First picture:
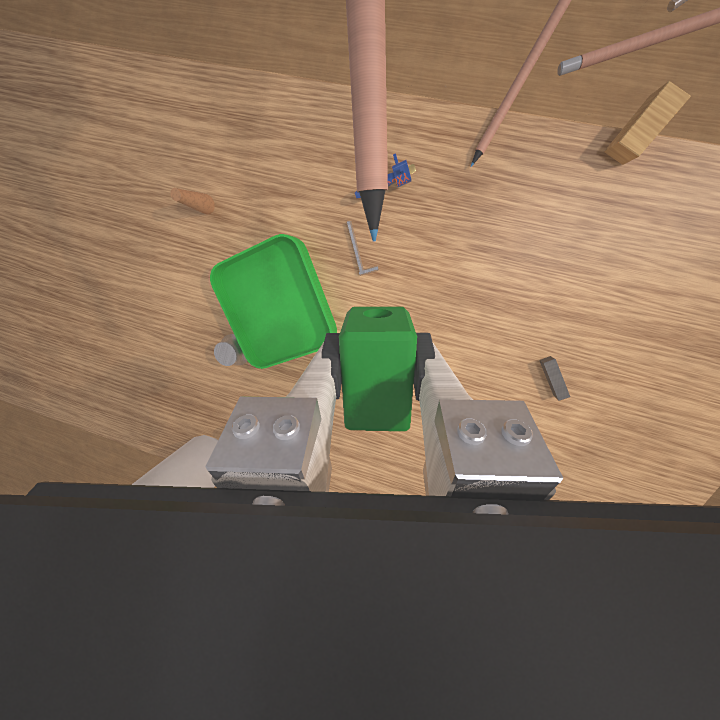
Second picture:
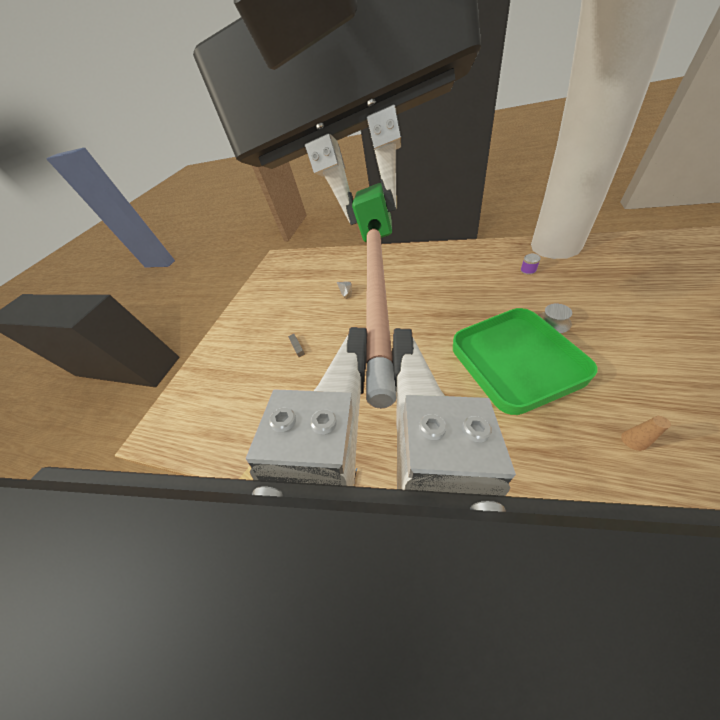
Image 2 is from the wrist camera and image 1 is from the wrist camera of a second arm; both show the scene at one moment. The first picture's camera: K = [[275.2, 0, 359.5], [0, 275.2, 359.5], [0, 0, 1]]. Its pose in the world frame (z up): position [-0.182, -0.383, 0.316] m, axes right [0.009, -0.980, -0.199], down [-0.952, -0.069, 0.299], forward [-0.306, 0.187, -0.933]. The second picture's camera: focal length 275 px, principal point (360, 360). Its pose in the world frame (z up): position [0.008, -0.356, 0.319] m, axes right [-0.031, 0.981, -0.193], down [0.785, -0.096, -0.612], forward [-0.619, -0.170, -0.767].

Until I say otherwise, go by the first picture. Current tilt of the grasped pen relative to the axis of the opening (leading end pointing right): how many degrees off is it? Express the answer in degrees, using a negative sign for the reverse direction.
2.3

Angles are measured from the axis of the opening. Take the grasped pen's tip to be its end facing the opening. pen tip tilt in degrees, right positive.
2.3

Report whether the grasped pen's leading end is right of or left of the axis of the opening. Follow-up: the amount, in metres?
Left, 0.0011 m

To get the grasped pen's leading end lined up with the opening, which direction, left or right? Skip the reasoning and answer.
Right

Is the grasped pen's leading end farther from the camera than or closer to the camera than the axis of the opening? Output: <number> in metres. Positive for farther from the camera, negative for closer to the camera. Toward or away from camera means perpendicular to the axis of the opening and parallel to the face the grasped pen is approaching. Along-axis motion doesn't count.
-0.0043

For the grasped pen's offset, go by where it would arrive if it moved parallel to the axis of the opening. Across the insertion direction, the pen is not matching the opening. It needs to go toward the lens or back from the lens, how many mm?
Back from the lens, 4.3 mm.
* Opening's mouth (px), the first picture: (377, 313)
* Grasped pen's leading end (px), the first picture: (374, 241)
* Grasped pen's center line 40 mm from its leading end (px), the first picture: (367, 50)
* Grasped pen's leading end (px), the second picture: (373, 229)
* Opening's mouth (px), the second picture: (374, 226)
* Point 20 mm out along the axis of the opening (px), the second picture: (373, 235)
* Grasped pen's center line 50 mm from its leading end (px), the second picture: (374, 260)
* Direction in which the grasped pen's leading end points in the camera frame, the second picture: [0.02, -0.67, 0.74]
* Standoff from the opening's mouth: 0.0230 m
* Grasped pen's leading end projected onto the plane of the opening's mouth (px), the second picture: (374, 219)
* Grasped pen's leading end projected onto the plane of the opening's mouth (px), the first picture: (374, 317)
